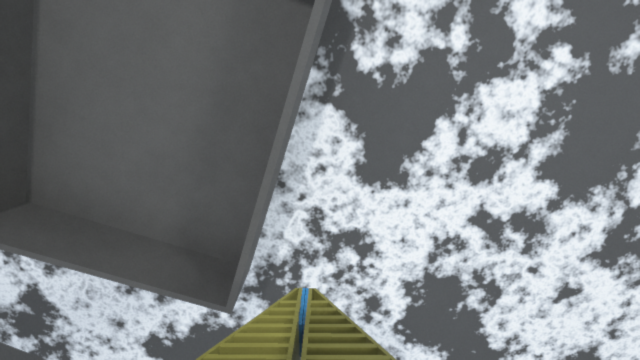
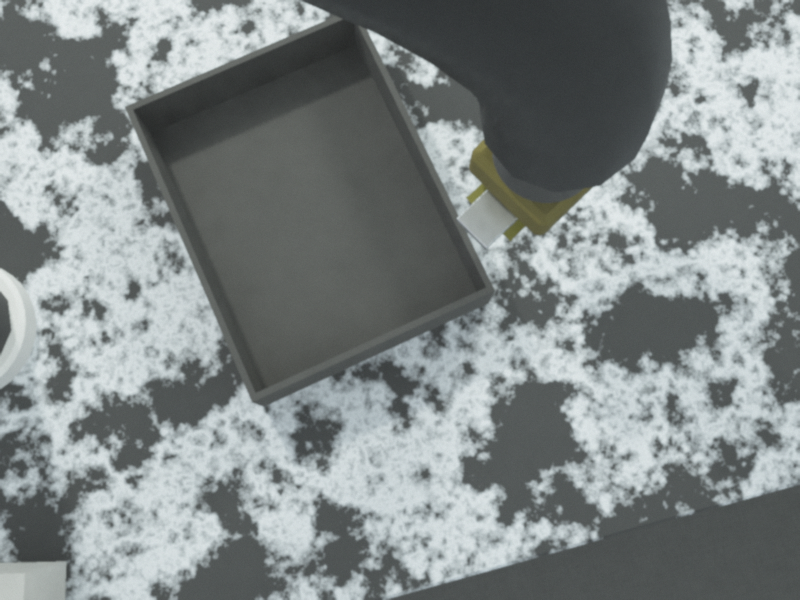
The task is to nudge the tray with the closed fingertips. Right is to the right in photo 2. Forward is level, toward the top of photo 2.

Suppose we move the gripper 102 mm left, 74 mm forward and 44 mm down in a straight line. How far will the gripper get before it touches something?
About 62 mm
